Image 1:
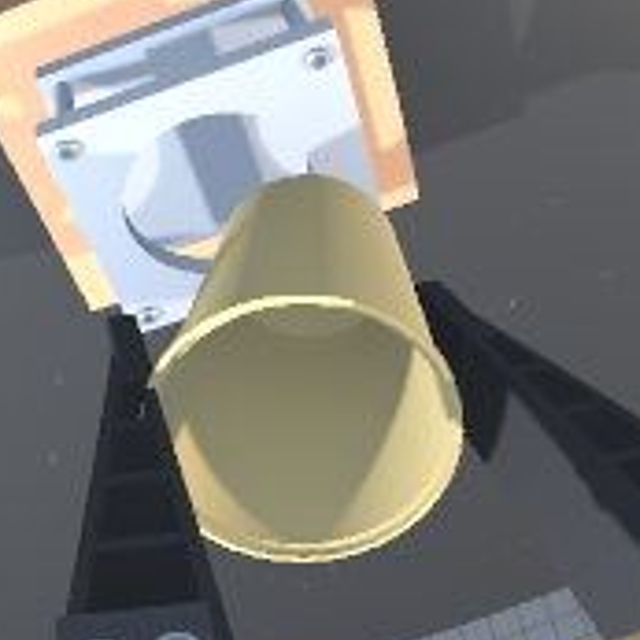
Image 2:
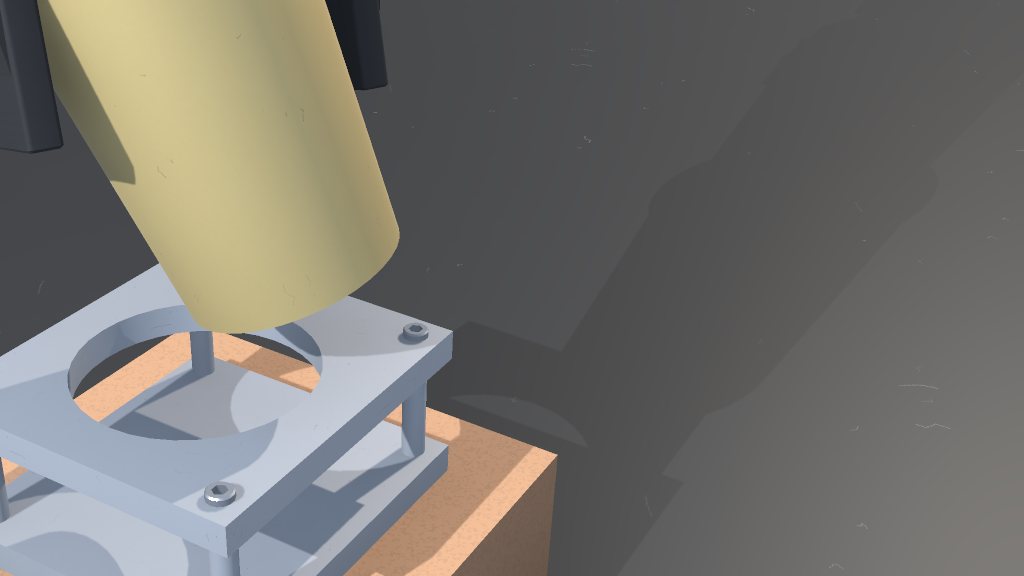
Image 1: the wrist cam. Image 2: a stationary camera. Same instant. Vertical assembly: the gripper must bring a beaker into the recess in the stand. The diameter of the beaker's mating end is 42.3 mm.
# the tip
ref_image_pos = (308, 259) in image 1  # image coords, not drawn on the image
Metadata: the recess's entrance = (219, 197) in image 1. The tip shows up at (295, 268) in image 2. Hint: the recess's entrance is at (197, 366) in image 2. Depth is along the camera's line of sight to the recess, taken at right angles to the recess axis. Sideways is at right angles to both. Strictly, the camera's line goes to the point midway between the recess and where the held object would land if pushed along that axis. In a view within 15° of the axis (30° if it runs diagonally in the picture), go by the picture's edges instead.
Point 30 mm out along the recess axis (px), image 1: (241, 277)
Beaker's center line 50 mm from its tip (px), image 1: (304, 373)
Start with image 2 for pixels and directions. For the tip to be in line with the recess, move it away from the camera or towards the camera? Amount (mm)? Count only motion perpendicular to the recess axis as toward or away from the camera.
Towards, 4.2 mm
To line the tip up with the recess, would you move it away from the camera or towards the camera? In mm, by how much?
Towards, 4.2 mm
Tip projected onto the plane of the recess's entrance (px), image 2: (297, 348)
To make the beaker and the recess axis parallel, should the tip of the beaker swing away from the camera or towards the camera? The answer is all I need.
Away
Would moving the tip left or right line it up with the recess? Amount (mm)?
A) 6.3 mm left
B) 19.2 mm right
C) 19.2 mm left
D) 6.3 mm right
C
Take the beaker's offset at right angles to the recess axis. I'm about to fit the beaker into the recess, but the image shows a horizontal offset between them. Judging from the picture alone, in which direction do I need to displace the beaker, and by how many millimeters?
Left, 19.2 mm.
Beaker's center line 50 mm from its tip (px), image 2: (184, 27)
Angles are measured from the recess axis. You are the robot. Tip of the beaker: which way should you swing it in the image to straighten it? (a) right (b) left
b
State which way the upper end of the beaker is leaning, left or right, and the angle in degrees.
Left, 20.5 degrees
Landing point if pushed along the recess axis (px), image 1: (291, 213)
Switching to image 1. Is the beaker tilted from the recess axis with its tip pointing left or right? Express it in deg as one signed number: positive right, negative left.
10.0
